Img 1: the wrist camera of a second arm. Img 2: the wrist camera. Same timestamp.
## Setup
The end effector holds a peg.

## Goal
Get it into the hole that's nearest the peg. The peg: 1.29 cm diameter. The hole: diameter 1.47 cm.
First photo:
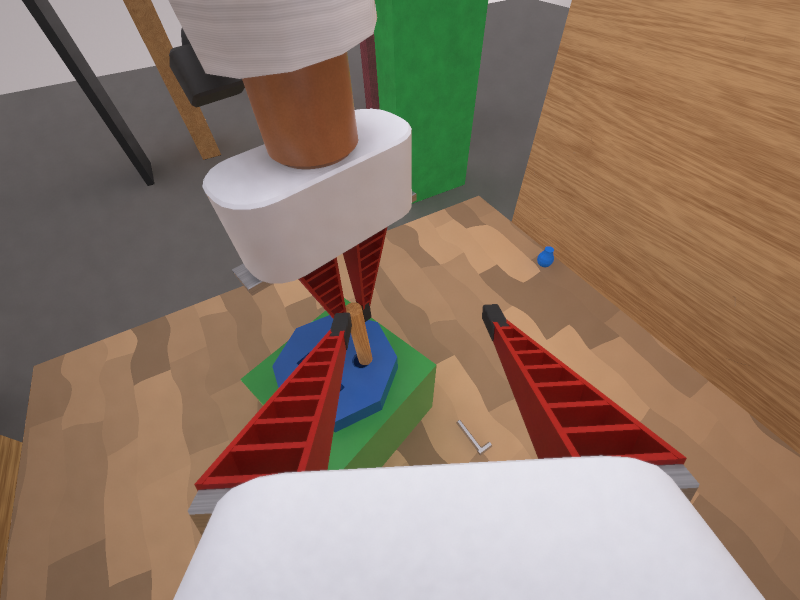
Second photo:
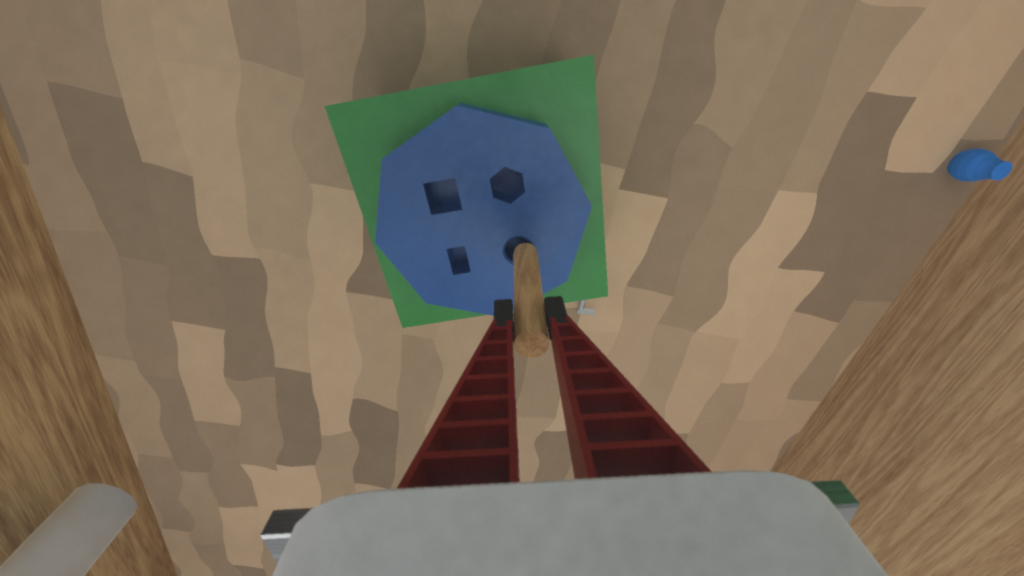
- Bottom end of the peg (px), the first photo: (365,358)
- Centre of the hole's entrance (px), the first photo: (361,360)
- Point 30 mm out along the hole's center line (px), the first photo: (357,343)
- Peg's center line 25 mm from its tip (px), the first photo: (362,345)
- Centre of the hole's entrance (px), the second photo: (518,251)
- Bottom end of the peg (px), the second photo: (525,253)
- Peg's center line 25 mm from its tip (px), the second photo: (526,275)
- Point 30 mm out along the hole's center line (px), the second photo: (521,275)
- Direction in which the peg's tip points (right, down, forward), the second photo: [0.01, -0.50, 0.87]
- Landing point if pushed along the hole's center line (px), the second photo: (525,253)
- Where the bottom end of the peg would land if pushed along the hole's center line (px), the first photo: (365,359)

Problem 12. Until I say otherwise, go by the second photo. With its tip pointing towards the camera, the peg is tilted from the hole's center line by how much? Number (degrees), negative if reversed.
1

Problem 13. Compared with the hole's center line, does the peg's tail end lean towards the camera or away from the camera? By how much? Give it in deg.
1° away

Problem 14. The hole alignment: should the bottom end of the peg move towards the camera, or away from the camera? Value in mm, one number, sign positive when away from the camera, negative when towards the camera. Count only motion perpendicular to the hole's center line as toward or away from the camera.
-2.0

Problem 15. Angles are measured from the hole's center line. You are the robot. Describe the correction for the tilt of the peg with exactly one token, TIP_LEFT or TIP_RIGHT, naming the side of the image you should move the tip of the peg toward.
TIP_LEFT
